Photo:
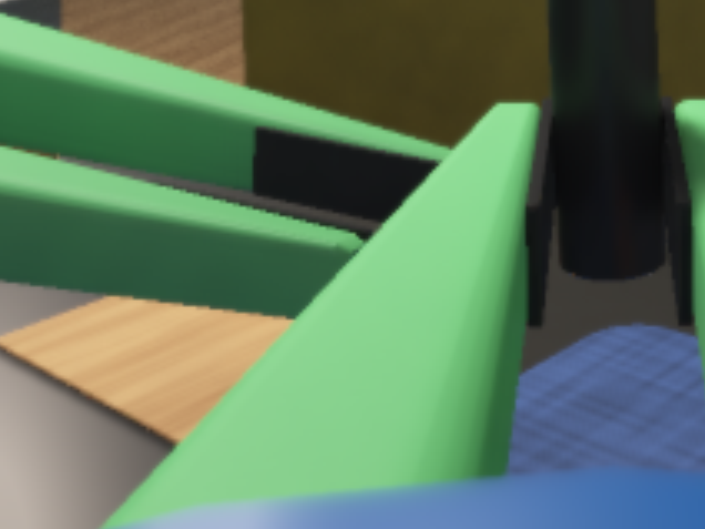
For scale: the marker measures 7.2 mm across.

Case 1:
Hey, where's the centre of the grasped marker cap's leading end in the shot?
(612,261)
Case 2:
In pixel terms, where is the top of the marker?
(608,483)
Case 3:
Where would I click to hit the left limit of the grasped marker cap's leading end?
(558,264)
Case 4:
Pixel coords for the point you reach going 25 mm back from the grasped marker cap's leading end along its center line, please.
(602,21)
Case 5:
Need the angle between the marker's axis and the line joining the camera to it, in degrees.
60°
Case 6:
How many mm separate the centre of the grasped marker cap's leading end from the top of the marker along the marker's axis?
18.3 mm
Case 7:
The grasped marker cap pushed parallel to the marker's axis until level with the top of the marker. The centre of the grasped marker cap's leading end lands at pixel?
(615,432)
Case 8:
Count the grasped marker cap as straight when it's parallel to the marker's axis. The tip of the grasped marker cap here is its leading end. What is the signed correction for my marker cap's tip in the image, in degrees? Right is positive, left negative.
-2°
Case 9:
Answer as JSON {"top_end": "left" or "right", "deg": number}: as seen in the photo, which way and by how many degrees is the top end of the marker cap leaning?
{"top_end": "left", "deg": 2}
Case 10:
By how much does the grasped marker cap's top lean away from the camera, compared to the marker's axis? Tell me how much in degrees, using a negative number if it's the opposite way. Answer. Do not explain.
1
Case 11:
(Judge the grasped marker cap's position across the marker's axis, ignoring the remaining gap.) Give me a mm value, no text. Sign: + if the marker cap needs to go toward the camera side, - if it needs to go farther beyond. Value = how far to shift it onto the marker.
9.5
